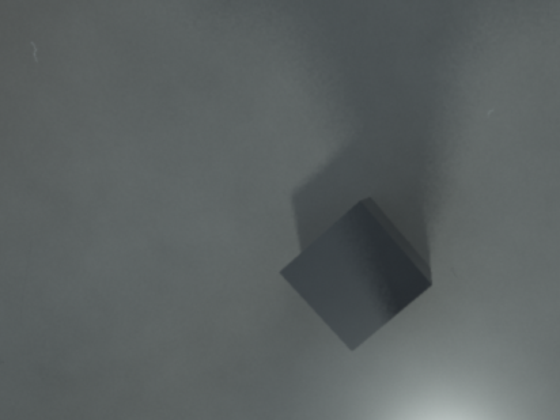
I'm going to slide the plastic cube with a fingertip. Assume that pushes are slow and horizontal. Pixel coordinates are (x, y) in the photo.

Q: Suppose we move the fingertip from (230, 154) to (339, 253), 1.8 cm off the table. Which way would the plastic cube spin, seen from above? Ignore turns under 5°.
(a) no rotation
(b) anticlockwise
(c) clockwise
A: a
